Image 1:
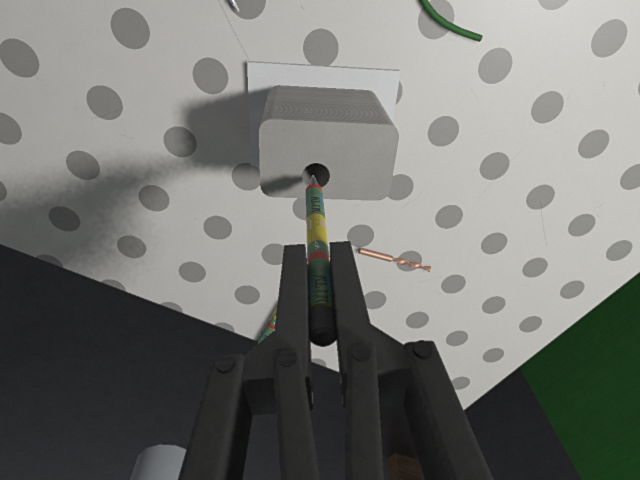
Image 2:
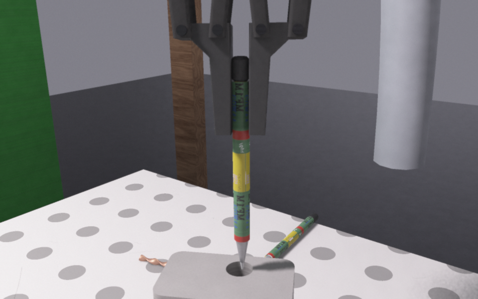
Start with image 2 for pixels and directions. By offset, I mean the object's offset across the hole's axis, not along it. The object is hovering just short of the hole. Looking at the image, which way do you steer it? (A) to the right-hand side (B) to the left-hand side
B
